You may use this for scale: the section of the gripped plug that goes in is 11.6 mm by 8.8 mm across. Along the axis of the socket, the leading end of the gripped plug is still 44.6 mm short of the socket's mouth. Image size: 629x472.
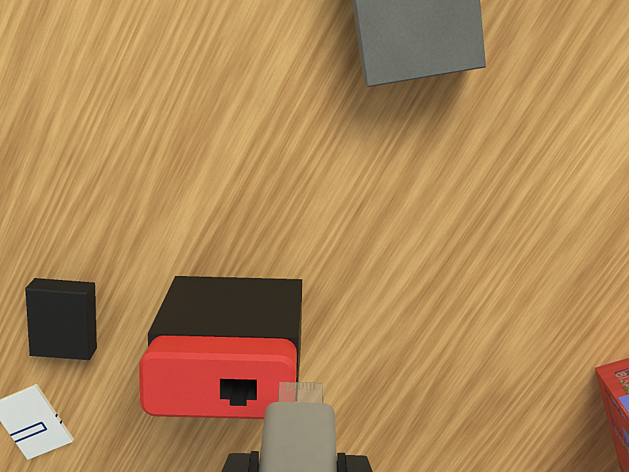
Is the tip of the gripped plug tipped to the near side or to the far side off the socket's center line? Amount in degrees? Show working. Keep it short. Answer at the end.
Tip at (300, 392)
30 mm back along its center line: (298, 463)
If it were straight, that would be at (297, 448)
The difference has a component of 15.2 px to the far side
At about 3.99 px/mm, that's 15.2 / 3.99 = 3.8 mm
Its rear end leans asin(3.8 / 30) = 7° that way, so its tip points to the near side
Answer: Near side, 7°
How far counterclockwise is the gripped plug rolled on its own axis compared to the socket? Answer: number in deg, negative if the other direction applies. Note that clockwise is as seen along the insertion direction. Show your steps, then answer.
Across its tip, its midline runs from (279, 392) to (322, 393)
Matched to the socket, that would run from (279, 392) to (322, 393)
So it's rolled about 0°
Answer: 0
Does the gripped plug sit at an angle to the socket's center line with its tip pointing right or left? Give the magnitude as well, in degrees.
Left, 1°
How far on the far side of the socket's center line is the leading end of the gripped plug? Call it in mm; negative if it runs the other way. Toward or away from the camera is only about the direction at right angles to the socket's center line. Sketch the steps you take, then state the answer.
Tip at (300, 392), socket at (238, 389)
Gap along the axis ≈ 44.6 mm
Pushed straight in, it lands at (304, 334)
Its miss has a component of 64.8 px to the near side
Scale that way ≈ 2.84 px/mm
Offset = 64.8 / 2.84 = 22.8 mm
Answer: -22.8
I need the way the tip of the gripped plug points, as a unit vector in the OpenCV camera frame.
[0.00, -0.34, 0.94]
